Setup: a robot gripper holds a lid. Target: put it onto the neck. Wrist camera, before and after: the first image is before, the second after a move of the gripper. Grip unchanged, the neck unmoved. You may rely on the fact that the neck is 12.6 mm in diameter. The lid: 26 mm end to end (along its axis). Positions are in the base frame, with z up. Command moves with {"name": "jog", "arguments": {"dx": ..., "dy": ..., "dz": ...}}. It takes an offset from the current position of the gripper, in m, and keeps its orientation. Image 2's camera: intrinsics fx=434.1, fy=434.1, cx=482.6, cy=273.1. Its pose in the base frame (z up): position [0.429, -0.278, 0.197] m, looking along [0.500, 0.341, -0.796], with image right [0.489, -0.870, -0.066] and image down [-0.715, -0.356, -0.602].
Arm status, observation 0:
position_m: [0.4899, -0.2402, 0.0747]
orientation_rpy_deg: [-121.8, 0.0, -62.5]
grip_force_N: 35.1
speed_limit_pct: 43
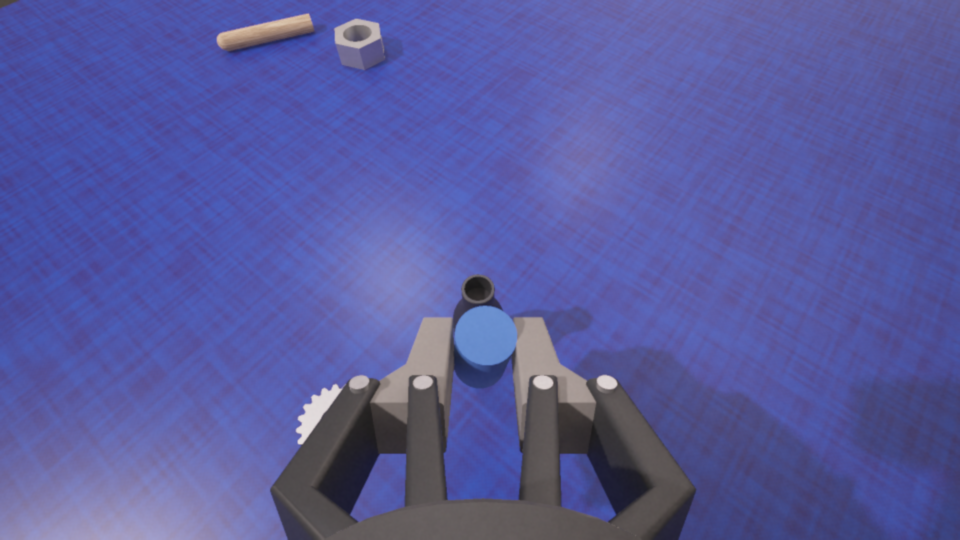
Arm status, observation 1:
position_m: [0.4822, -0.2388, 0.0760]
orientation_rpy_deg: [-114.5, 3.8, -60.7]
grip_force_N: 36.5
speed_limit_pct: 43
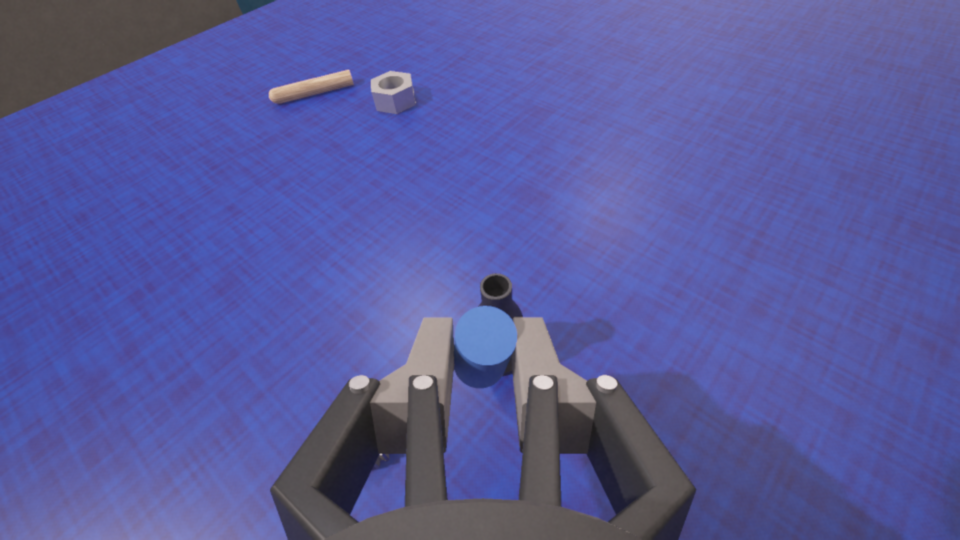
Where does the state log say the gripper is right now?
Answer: [0.4822, -0.2388, 0.0760]
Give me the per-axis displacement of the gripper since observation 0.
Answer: [-0.0077, 0.0014, 0.0013]
